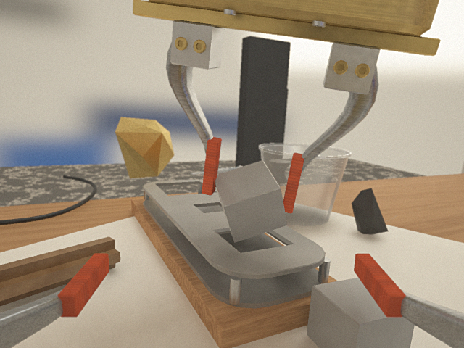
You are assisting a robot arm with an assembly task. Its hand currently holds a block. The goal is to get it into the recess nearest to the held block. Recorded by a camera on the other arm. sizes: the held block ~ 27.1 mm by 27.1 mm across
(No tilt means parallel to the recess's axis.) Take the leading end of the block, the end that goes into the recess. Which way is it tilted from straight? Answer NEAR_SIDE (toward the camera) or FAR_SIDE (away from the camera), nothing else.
FAR_SIDE
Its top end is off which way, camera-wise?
Toward the camera.
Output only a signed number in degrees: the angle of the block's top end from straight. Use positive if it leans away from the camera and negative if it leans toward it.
-24
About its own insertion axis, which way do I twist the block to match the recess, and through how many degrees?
Counterclockwise, through 15 degrees.
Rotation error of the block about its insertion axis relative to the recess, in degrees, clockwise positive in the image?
+15
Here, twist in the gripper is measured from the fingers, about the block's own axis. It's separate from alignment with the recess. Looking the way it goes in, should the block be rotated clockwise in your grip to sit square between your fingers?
Yes
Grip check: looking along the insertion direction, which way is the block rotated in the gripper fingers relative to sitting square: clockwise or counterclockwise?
Counterclockwise
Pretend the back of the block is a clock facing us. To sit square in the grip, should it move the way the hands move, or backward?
It should move the way the hands move, 29°.
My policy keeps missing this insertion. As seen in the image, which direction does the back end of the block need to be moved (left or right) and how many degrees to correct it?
Right, 13 degrees
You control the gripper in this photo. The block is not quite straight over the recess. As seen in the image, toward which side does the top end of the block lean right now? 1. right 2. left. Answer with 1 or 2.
2
